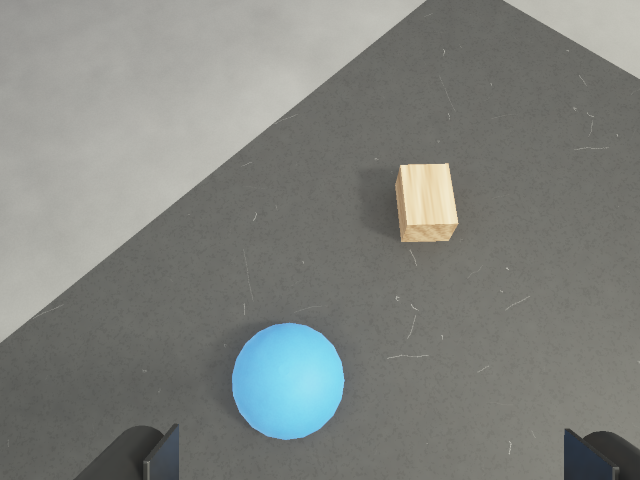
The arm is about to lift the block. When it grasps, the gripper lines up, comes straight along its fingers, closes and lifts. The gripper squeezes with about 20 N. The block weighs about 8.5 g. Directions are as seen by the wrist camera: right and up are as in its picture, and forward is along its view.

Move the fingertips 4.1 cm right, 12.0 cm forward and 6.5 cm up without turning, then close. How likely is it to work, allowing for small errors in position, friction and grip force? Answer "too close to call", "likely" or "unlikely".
likely

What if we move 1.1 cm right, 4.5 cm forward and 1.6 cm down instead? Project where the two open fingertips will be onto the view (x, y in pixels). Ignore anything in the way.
(256, 444) and (524, 447)

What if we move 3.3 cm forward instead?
(213, 407) and (504, 410)

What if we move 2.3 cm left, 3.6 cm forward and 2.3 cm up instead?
(136, 324) and (421, 327)

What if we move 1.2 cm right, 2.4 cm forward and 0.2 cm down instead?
(249, 425) and (561, 429)
